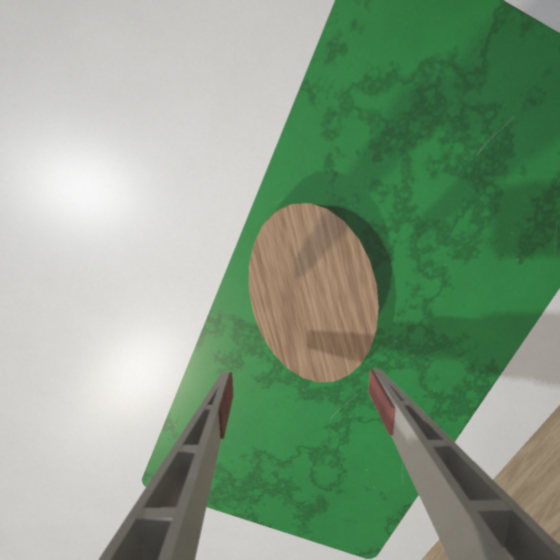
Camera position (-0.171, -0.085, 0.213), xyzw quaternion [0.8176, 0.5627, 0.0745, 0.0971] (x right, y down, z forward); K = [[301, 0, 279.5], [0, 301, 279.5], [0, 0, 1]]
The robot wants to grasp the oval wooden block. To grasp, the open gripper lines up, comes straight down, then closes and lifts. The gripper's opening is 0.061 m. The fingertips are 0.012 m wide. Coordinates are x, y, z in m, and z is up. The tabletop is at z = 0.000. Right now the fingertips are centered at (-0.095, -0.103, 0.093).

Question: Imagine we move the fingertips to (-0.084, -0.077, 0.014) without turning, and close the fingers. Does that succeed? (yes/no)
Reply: no
